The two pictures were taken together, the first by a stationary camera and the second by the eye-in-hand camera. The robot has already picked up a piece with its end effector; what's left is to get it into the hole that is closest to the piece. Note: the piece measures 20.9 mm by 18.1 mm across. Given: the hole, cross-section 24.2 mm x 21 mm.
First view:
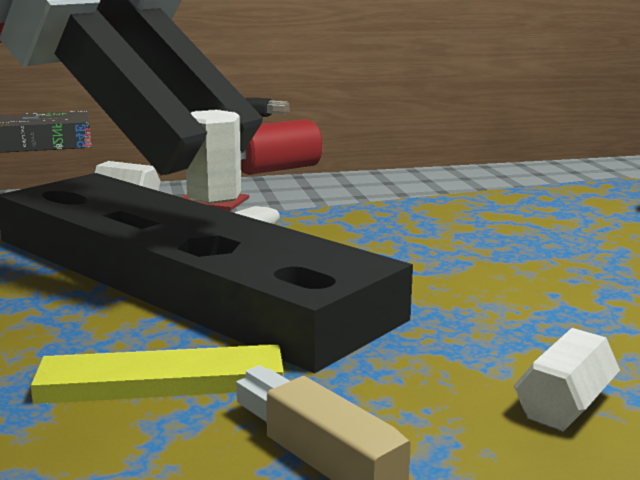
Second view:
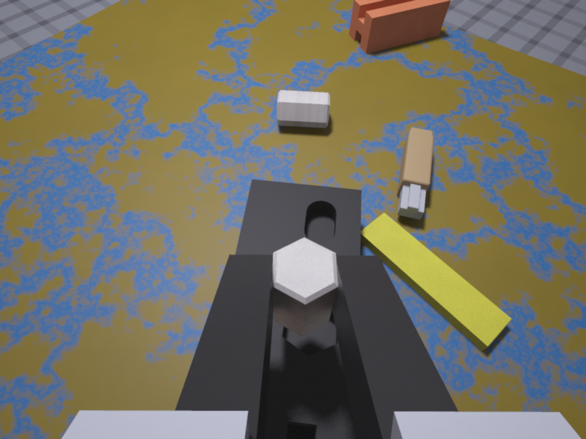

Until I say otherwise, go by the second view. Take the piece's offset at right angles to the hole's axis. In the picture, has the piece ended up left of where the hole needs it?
Yes
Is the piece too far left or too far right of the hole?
left
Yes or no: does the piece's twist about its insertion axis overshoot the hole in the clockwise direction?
No
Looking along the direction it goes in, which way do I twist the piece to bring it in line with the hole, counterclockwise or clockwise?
Twist it 6.5° clockwise.
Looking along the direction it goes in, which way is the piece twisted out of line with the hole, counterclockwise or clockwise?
It's twisted 6.5° counterclockwise out of line.
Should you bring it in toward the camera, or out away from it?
Out away from it
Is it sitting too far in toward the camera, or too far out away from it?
Too far in toward the camera
